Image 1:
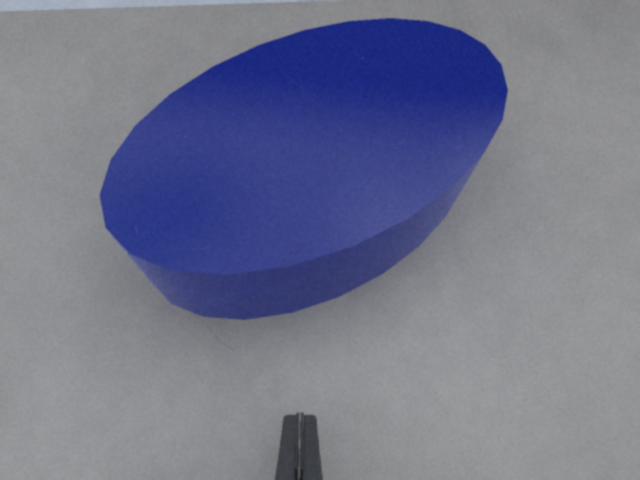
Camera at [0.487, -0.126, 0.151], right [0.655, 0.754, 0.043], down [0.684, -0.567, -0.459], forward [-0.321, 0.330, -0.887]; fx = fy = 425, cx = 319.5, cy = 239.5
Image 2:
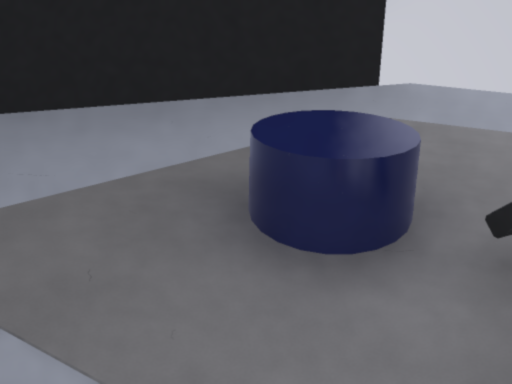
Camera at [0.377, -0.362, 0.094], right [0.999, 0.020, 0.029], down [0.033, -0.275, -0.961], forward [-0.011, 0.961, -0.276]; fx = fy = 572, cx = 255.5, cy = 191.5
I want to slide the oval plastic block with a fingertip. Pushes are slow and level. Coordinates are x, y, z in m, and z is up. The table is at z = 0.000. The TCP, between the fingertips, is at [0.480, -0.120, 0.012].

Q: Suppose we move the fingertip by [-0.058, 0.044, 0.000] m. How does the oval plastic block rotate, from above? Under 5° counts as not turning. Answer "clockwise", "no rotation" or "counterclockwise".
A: clockwise
